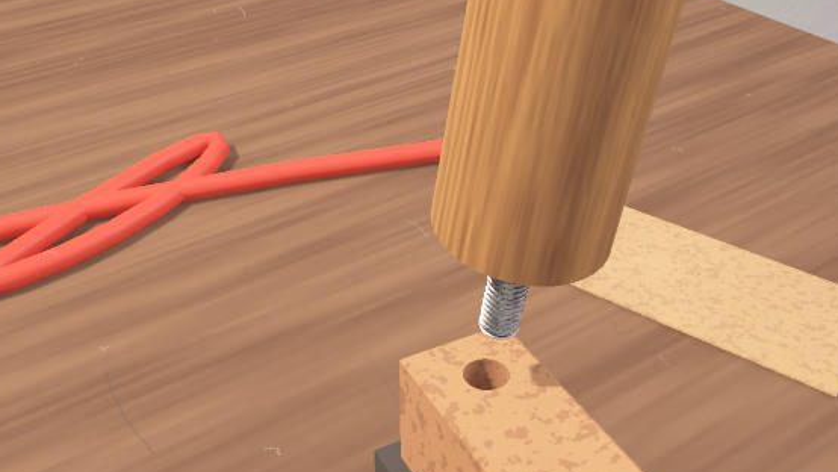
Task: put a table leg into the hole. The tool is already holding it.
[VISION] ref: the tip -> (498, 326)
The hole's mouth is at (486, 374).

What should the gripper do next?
Swing the table leg's back end 8.0 degrees to the left and 4.5 degrees further from the camera, pivoting on its tip. Move the table leg 1.5 mm to the left and 1.3 mm further from the camera. Then push it straight in.
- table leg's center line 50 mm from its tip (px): (569, 18)
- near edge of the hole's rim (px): (485, 390)
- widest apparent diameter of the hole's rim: 47 px
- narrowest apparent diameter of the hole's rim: 31 px
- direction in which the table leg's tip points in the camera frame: [-0.13, 0.82, 0.56]
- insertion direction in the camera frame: [0.00, 0.87, 0.49]
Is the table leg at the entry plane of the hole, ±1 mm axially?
no
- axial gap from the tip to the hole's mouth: 10.1 mm
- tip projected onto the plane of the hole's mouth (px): (495, 380)
